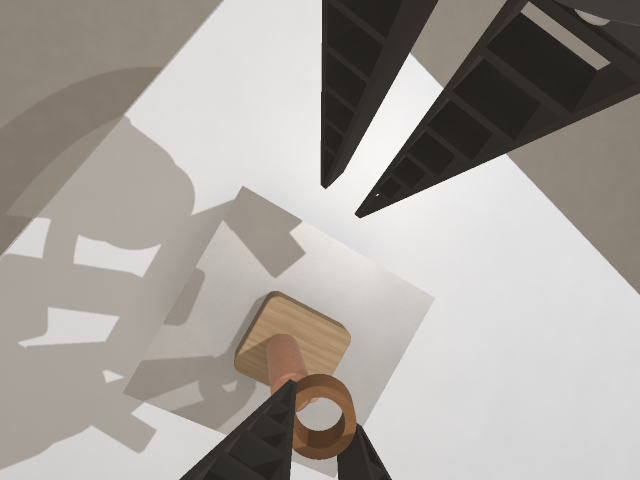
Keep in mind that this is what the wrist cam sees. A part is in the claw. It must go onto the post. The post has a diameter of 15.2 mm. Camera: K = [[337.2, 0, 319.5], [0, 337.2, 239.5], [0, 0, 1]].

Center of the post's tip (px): (293, 396)
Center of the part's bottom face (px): (319, 407)
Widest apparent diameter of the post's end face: 32 px
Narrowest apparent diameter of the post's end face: 29 px
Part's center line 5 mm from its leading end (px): (319, 414)
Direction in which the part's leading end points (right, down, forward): [-0.01, -0.02, 1.00]
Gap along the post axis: 0.48 cm
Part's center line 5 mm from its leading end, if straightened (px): (321, 415)
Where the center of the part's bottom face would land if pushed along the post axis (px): (316, 399)
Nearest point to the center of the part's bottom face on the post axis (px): (294, 403)
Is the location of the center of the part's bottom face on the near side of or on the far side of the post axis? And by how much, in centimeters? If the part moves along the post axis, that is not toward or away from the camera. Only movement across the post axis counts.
Far side, 0.43 cm
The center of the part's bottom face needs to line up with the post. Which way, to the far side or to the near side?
Near side
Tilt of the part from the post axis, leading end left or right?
Right
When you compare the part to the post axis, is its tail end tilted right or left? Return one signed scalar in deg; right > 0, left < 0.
-9
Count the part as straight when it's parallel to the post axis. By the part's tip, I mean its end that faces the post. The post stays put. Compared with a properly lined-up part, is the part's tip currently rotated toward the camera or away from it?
The tip is rotated 7° away from the camera.
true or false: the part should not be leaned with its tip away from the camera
true
